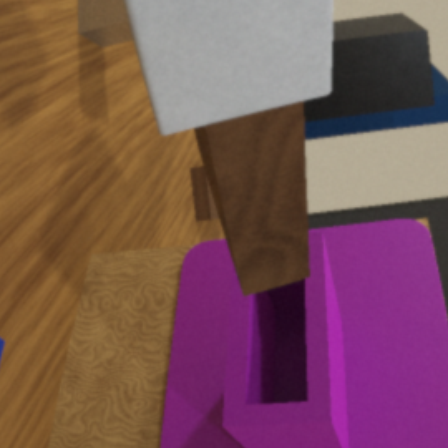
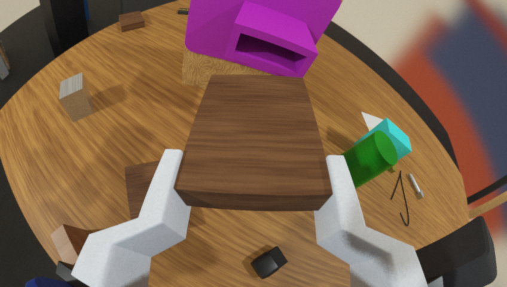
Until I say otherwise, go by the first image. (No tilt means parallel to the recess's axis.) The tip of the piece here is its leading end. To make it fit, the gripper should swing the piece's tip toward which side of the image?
Right

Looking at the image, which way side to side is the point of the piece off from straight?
Left

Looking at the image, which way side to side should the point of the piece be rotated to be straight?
Right

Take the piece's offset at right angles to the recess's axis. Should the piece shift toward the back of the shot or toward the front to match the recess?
Toward the front

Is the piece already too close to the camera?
No

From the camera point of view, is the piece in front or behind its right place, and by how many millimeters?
Behind, 7.4 mm

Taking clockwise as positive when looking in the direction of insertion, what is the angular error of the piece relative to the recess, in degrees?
-18°

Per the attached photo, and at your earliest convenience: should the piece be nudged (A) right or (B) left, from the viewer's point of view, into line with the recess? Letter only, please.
B

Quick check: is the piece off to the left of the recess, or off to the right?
It's off to the right.
